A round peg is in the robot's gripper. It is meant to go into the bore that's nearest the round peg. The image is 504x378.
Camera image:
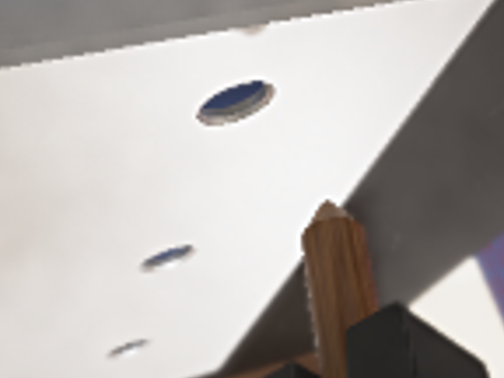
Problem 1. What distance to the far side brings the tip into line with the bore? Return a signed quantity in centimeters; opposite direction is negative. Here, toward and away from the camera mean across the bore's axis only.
-0.72
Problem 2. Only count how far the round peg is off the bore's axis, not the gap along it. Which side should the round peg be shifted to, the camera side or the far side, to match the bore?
The camera side, 7.2 mm.
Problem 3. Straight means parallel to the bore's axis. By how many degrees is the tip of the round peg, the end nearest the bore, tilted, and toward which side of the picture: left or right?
11° to the right
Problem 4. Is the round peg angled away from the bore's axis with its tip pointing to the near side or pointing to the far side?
Far side
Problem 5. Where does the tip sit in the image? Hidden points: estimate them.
(327, 204)
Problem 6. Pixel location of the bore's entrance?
(236, 104)
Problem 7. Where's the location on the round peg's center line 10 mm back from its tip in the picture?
(340, 283)
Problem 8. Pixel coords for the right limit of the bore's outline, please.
(269, 90)
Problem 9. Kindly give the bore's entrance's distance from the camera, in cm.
10.8 cm
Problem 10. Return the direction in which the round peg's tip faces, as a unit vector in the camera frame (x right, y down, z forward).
[-0.15, -0.87, 0.48]
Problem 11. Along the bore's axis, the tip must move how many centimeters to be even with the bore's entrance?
1.13 cm
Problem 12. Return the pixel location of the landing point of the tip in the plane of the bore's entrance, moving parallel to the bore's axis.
(288, 112)
